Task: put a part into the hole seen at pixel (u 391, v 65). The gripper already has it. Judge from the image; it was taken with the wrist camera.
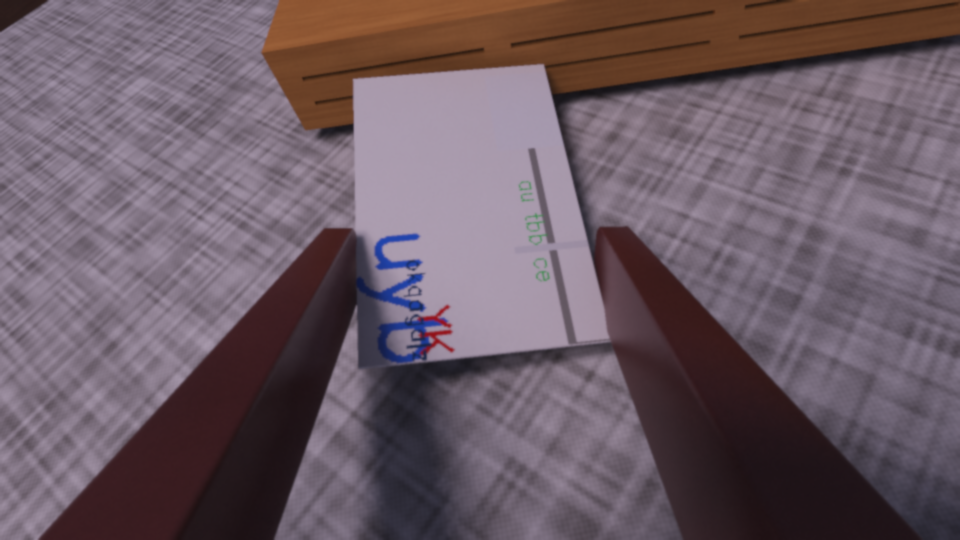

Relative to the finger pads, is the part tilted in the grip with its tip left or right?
left
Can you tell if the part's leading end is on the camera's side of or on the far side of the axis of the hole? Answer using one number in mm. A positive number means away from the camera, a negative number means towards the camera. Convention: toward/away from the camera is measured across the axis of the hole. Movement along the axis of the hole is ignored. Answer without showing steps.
-4
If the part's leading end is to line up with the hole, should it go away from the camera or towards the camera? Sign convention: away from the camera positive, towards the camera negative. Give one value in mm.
+4
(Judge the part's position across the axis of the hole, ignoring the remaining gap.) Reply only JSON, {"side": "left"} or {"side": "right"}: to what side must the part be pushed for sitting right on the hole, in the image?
{"side": "left"}
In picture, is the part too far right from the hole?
Yes
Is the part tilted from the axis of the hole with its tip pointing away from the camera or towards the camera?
towards
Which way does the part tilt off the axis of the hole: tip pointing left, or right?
left
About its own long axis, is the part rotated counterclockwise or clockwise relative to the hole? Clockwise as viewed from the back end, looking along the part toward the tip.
clockwise
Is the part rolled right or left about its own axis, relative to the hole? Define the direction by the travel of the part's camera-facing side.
right
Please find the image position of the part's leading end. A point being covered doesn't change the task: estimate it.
(449, 72)
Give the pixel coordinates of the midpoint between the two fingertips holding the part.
(476, 258)
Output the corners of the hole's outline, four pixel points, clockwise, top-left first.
(303, 76), (481, 48), (482, 53), (306, 81)
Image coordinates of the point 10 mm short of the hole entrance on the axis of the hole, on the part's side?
(388, 87)
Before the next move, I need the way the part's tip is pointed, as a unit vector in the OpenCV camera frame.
[-0.12, -0.86, 0.50]
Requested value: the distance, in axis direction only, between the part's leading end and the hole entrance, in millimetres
4 mm
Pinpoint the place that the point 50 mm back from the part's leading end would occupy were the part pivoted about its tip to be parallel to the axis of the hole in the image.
(442, 207)
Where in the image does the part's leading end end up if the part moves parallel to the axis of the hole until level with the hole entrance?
(449, 62)
